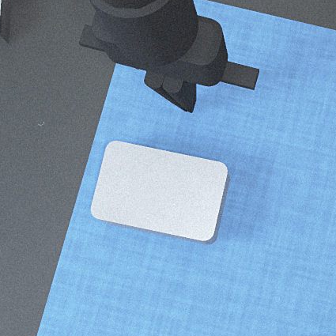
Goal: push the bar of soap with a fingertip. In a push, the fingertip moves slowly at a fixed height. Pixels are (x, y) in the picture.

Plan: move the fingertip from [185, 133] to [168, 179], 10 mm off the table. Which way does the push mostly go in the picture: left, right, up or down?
down

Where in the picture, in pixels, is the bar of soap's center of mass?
[162, 193]

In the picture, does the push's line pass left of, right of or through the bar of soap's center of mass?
Through it

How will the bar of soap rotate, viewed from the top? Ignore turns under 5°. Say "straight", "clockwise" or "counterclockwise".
straight
